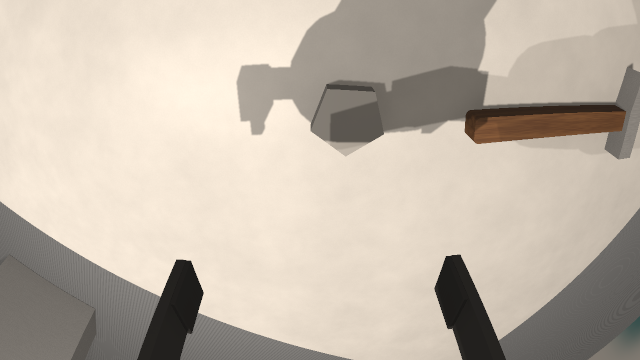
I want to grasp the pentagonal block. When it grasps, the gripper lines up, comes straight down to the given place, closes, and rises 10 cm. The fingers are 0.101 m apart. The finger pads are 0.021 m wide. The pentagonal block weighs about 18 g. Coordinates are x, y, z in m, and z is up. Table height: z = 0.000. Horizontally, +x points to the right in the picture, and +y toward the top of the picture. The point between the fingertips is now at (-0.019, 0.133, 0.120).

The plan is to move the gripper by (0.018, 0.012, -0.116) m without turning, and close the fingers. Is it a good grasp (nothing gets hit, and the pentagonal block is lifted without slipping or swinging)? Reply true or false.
true
